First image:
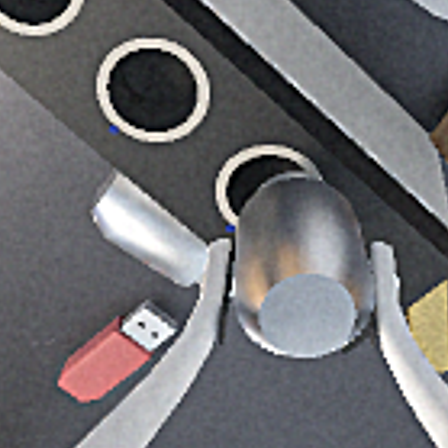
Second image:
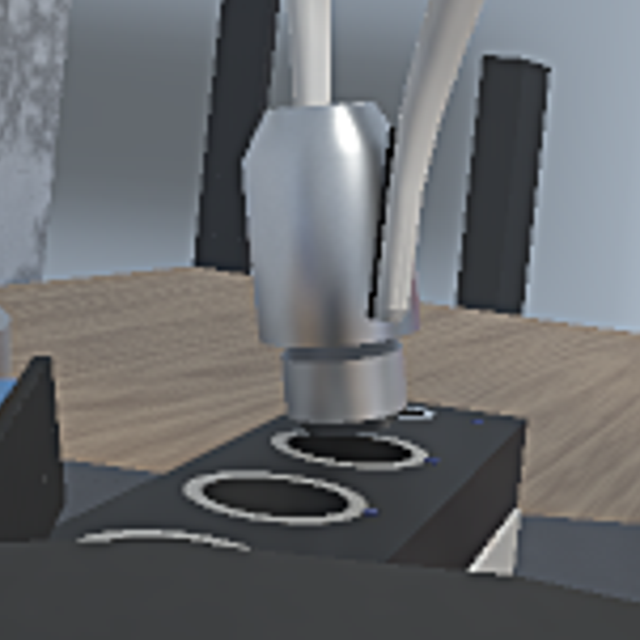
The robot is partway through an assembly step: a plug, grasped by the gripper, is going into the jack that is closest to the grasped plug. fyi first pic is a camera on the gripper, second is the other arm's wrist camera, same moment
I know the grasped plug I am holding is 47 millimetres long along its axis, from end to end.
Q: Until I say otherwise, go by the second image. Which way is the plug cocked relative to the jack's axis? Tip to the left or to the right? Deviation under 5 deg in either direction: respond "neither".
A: Right
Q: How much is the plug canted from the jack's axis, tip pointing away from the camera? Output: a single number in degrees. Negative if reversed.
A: 1
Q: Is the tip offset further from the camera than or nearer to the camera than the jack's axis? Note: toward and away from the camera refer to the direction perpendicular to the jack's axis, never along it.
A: Further
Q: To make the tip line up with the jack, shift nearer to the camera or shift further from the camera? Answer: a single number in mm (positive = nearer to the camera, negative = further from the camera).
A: 5.4
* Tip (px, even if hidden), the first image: x=294, y=208
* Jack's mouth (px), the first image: x=270, y=193
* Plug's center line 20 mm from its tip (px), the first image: x=299, y=248
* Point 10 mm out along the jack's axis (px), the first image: x=267, y=219
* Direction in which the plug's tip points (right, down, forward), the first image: [-0.05, -0.24, 0.97]
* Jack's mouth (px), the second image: x=349, y=448
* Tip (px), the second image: x=348, y=426
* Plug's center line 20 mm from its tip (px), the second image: x=336, y=291
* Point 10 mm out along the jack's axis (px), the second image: x=356, y=379
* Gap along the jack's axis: 2.0 mm
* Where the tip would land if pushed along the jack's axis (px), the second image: x=347, y=439
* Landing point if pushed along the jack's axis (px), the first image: x=294, y=203
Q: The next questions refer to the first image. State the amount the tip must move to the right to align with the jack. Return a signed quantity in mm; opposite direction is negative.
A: -5.0
